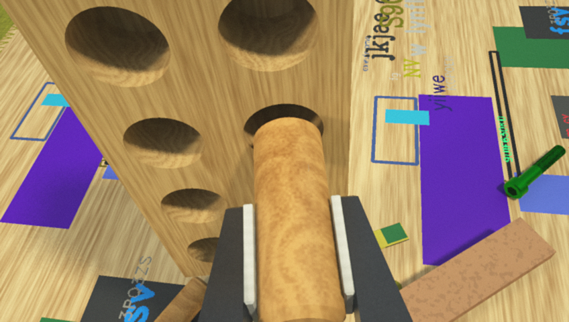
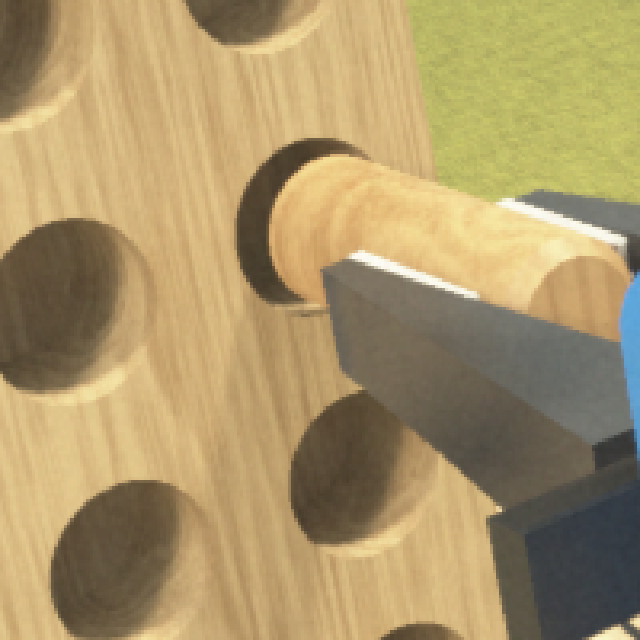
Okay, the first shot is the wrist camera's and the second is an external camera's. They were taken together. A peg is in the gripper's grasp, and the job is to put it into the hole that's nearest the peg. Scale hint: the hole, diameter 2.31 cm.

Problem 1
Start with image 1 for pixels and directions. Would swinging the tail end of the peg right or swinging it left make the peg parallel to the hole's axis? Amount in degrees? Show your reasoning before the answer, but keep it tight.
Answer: Leading end at (286, 135)
50 mm back along its center line: (301, 309)
If it were straight, that would be at (301, 309)
The difference has a component of 0.0 px left
At about 4.58 px/mm, that's 0.0 / 4.58 = 0.0 mm
Its tail end leans asin(0.0 / 50) = 0° that way
So: 0°

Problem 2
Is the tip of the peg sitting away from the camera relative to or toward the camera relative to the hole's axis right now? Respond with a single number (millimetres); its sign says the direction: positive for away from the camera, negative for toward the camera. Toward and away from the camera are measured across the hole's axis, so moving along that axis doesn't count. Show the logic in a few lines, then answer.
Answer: Image 1: leading end at (286, 135), hole at (283, 131)
Image 2: leading end at (326, 226), hole at (315, 227)
Let g be the gap along the axis, d the offset away from image 1's camera, and s the offset to the right in image 1
s ≈ 0.8 mm
In image 1 it looks 1.0 mm out along the axis: 0.76 g + 0.65 d = 1.0
In image 2 it looks -0.5 mm across the axis (down is positive): 0.84 d - 0.54 s = -0.5
Solving: g = 1.4 mm, d = -0.1 mm
So: -0.1
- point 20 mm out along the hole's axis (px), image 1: (288, 190)
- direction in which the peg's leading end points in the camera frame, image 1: [-0.06, -0.79, 0.60]
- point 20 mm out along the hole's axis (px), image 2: (402, 259)
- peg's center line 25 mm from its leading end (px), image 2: (436, 267)
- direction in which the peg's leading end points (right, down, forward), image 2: [-0.68, -0.30, 0.67]
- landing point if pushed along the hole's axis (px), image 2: (320, 224)
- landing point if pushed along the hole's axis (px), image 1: (286, 131)

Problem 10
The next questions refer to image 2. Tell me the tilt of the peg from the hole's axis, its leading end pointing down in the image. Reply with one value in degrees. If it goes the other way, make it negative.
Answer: 0
